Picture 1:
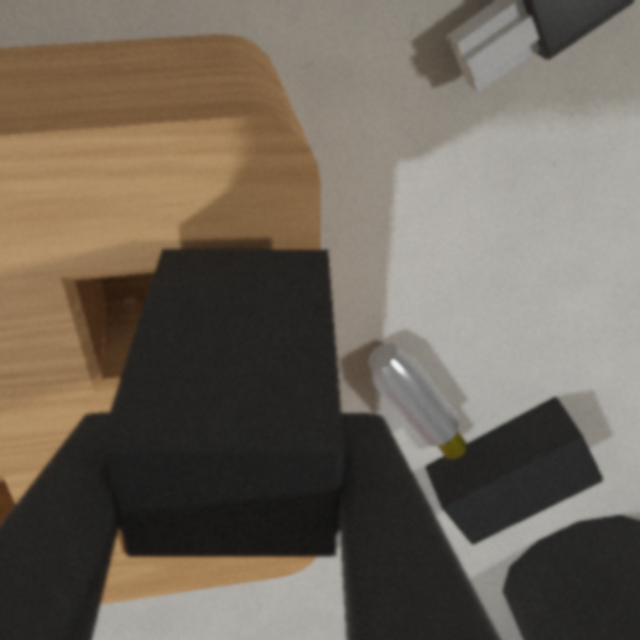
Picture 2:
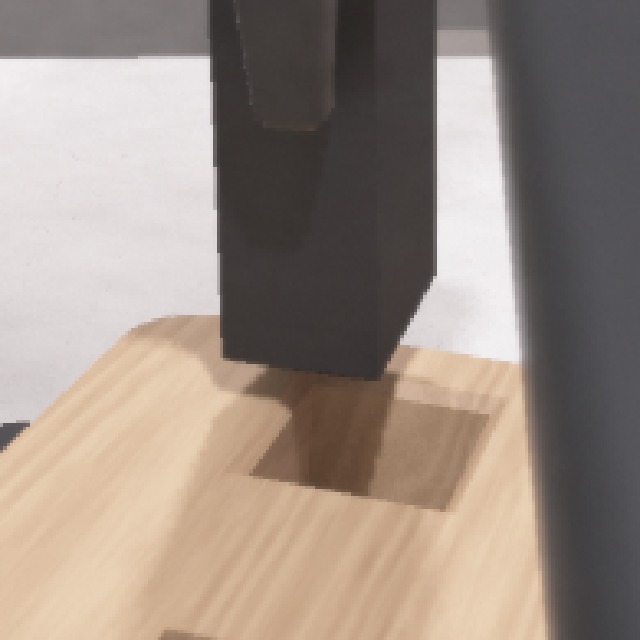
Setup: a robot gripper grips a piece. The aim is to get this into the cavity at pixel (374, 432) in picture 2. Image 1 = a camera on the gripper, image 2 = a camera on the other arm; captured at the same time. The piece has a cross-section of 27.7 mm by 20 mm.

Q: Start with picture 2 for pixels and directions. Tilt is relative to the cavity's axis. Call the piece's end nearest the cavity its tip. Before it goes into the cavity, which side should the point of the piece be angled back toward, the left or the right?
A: It should be angled back toward the left.
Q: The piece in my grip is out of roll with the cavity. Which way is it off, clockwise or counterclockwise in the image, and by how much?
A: Clockwise, by 2°.
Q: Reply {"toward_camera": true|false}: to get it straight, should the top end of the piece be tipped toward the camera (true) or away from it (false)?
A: {"toward_camera": false}
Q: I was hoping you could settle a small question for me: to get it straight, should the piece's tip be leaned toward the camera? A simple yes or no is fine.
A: Yes
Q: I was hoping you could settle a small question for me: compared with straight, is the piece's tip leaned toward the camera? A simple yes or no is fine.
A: No
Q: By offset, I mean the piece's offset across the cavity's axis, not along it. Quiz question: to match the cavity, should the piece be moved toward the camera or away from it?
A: Toward it
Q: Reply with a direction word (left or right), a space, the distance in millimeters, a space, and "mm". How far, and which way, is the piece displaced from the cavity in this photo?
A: left 6 mm
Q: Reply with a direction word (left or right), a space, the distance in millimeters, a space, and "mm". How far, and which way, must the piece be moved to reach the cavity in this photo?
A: right 6 mm
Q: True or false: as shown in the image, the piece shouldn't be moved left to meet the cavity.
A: True
